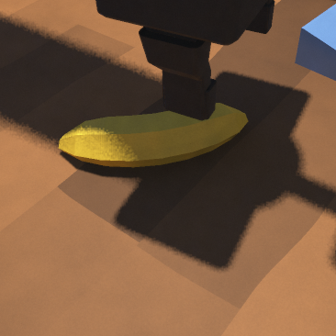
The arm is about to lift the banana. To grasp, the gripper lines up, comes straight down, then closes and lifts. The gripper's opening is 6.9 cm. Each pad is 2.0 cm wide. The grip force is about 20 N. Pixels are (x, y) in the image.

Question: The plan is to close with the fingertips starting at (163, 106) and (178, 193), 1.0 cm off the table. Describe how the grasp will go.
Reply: It's held firmly, and lifts cleanly.
